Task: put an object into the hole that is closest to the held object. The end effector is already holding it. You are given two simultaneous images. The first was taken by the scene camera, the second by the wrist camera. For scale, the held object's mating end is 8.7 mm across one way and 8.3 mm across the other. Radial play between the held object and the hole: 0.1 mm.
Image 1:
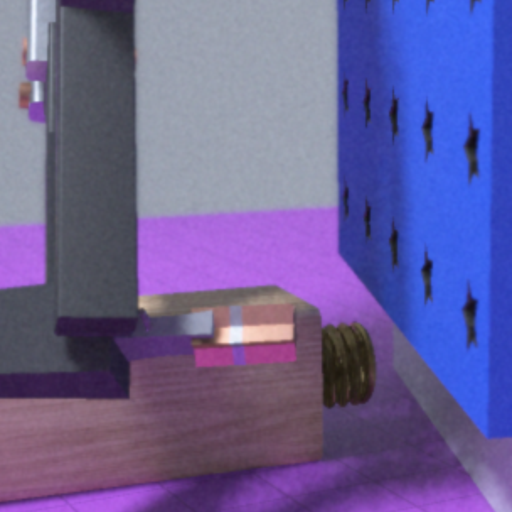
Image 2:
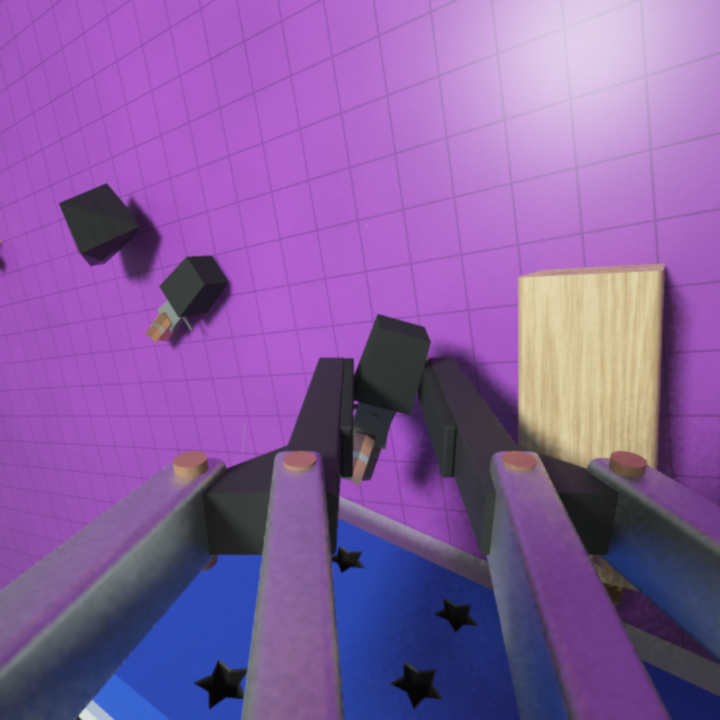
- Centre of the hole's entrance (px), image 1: (427, 277)
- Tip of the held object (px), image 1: (295, 329)
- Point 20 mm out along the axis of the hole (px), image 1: (291, 281)
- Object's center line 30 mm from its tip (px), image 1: (76, 341)
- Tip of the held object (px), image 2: (353, 476)
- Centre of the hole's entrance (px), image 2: (346, 559)
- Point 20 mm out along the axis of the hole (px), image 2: (355, 492)
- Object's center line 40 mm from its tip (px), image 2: (400, 335)
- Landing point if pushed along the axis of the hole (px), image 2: (345, 540)
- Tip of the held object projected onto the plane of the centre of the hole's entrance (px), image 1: (432, 323)

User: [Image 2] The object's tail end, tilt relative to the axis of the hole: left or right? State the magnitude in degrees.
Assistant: Right, 9.7°

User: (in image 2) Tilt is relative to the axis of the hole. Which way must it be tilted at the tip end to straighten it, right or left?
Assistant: right

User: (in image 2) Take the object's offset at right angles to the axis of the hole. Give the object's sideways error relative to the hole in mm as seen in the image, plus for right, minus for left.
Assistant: -1.0 mm

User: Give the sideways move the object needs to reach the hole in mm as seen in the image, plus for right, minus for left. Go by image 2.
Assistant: +1.0 mm

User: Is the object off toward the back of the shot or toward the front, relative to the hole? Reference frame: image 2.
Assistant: Toward the back

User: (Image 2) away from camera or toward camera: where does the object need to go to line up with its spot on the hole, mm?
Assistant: toward camera, 7.6 mm

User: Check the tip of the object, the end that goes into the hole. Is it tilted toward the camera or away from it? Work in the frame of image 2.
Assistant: Away from it

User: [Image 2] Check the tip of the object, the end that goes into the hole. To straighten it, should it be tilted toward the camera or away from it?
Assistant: Toward the camera

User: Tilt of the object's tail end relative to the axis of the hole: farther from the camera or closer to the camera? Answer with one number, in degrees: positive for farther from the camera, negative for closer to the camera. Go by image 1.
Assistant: 9.8

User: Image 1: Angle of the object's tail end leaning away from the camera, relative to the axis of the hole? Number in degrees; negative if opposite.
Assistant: 9.8
